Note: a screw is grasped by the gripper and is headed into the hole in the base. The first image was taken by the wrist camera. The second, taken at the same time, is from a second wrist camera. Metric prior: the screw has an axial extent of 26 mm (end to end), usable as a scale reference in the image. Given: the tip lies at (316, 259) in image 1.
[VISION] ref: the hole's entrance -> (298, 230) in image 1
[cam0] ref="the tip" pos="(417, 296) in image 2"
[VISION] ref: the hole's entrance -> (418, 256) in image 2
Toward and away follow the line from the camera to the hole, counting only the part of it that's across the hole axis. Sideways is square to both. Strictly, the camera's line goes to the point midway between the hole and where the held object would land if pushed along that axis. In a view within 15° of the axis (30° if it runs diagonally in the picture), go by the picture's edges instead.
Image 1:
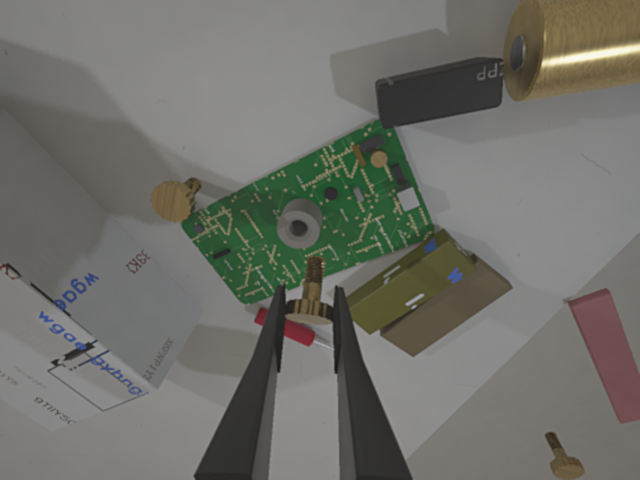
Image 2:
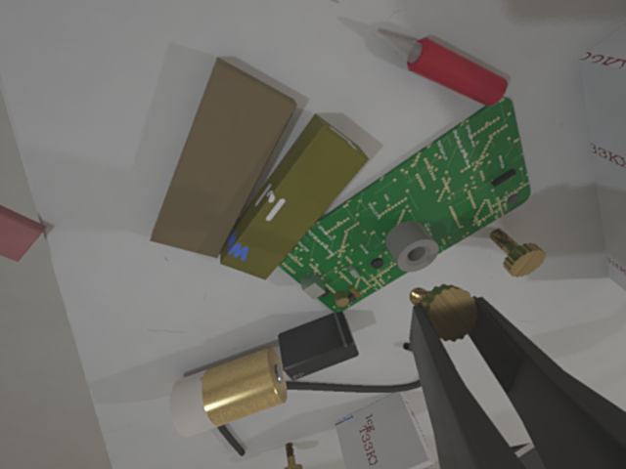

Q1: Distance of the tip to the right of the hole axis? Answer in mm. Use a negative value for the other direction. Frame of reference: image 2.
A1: -10
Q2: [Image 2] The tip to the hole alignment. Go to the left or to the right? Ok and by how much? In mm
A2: Right, 10 mm
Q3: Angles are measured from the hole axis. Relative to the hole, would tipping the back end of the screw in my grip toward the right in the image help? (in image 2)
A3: No
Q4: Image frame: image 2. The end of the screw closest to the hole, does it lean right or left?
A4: It leans left.
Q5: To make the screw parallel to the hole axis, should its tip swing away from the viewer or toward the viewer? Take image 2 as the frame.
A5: Toward
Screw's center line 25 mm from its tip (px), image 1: (308, 317)
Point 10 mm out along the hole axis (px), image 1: (294, 240)
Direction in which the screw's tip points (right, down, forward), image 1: [0.12, -0.90, 0.42]
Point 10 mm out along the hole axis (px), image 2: (428, 270)
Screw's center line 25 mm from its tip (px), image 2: (451, 314)
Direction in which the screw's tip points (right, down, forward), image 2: [-0.15, -0.06, 0.99]
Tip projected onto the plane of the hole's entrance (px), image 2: (395, 260)
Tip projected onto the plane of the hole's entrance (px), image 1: (321, 233)
